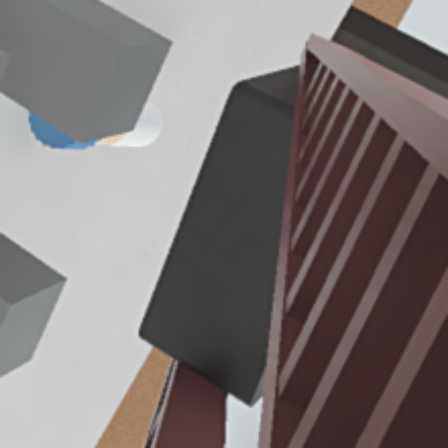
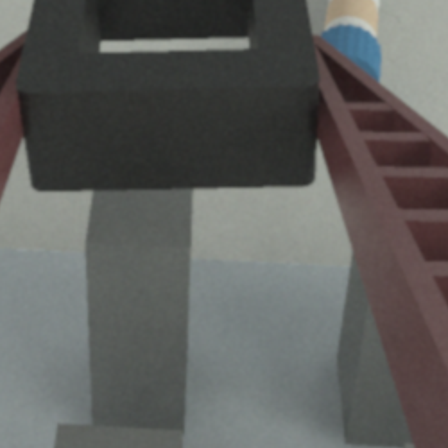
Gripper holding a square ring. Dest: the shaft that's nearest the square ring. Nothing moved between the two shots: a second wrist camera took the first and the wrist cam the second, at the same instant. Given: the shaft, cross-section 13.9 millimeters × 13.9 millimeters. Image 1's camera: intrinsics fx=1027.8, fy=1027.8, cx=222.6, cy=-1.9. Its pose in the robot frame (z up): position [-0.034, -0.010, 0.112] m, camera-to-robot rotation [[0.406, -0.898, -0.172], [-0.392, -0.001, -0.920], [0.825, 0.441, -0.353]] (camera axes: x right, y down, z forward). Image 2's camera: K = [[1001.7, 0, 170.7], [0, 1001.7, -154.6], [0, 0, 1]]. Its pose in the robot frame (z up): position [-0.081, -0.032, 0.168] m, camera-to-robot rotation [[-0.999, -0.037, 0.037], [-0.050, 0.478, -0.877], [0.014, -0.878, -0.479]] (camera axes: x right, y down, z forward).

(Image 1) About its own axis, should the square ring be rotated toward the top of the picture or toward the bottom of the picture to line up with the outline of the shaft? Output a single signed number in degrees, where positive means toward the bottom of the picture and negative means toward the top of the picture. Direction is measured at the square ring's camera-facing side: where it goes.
-2
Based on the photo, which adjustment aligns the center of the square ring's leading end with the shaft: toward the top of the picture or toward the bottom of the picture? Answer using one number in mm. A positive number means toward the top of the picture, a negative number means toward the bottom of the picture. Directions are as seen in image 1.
+3.0
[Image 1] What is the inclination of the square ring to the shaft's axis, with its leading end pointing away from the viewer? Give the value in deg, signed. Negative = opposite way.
+1
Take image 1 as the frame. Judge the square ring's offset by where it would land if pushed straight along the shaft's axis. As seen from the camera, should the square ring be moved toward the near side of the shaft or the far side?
near
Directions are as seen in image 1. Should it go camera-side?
Yes.
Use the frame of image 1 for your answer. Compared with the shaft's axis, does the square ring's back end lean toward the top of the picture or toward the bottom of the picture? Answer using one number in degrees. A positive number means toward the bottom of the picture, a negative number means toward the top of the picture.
-3
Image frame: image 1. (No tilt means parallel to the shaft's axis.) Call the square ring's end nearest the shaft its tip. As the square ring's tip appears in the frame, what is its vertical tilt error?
Tip tilted down
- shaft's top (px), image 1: (129,90)
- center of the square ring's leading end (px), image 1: (240,185)
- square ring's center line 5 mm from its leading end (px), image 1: (273,203)
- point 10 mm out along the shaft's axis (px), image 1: (191,127)
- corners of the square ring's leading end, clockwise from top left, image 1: (232,80), (328,55), (245,263), (133,340)
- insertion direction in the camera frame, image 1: [-0.83, -0.44, 0.35]
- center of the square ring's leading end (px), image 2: (173,91)
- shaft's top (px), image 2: (141,203)
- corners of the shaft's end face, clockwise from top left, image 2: (97,163), (194,167), (190,248), (85,243)
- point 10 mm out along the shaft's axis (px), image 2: (141,150)
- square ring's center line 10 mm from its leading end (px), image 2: (170,30)
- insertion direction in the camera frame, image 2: [-0.01, 0.88, 0.48]
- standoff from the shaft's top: 18.4 mm
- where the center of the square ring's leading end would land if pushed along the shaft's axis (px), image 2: (171,191)
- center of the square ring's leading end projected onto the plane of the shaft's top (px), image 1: (126,115)
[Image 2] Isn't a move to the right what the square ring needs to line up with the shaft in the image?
No
